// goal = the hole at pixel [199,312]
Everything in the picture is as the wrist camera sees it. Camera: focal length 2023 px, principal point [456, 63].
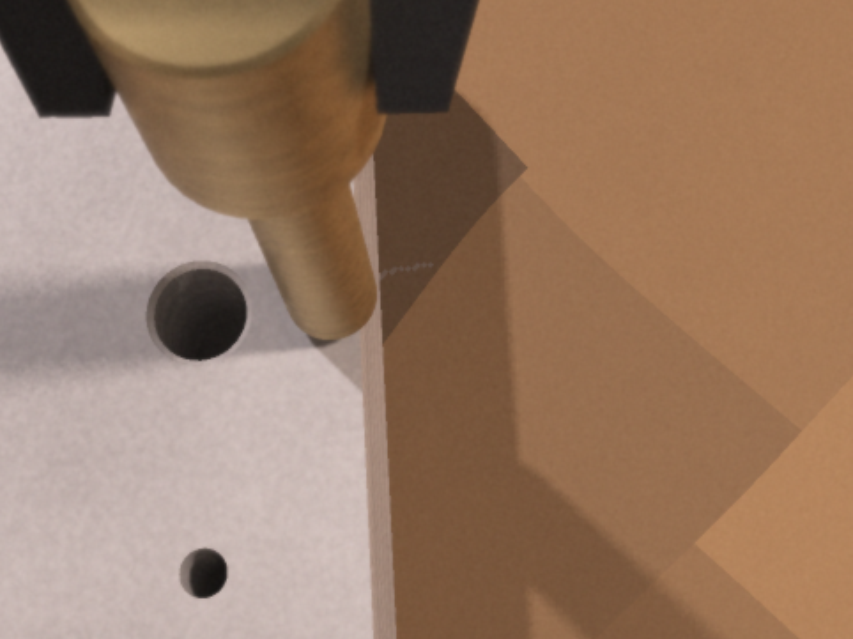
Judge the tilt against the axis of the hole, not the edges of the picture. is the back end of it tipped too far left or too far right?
right
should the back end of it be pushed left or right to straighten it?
left
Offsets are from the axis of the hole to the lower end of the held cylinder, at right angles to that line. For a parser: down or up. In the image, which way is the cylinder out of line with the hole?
up
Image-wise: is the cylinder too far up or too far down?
Too far up
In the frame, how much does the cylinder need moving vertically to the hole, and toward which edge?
1 mm, toward the bottom edge
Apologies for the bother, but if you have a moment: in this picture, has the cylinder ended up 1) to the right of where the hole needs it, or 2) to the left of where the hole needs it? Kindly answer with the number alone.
1
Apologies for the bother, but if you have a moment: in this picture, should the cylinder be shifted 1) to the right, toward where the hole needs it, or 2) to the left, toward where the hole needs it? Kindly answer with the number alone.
2
